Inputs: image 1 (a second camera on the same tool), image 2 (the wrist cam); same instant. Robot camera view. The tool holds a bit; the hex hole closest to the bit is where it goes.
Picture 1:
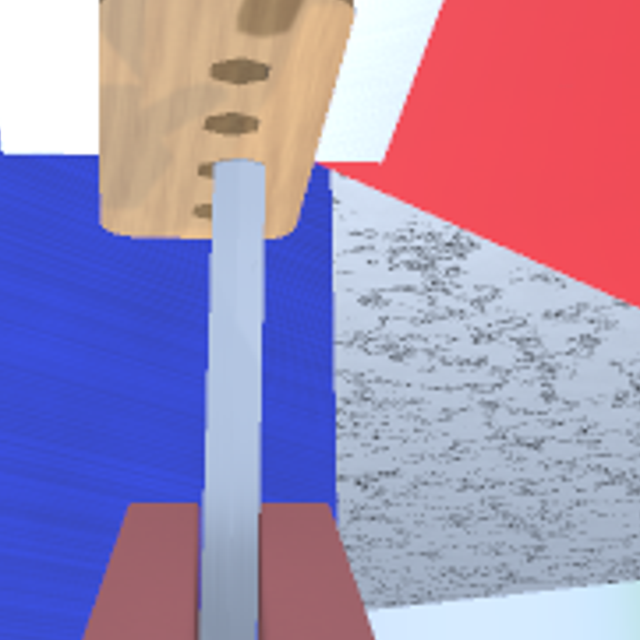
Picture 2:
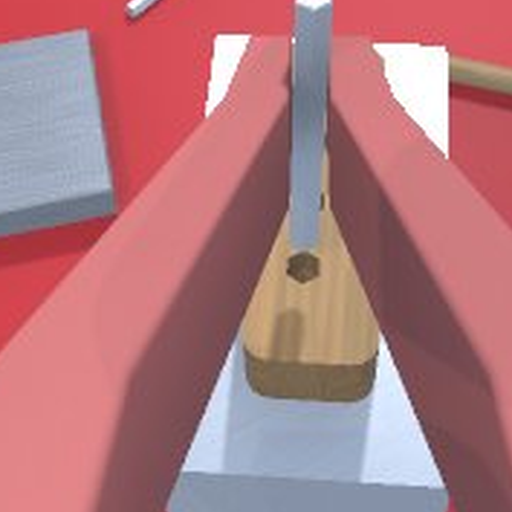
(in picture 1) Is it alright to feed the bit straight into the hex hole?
Not yet. Roll the bit 3 degrees clockwise, as seen from its rear end. Then slide it straight in.
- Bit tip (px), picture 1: (239, 166)
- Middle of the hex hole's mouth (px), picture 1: (240, 71)
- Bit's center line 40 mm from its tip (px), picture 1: (228, 631)
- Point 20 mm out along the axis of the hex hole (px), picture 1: (239, 282)
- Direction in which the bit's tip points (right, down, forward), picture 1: [0.02, -0.92, 0.39]
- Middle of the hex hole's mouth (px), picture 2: (303, 267)
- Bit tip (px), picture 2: (303, 238)
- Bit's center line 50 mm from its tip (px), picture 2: (311, 45)
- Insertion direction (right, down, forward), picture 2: [-0.01, 0.65, 0.76]
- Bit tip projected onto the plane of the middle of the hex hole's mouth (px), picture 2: (303, 266)
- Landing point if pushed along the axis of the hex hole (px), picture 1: (239, 72)
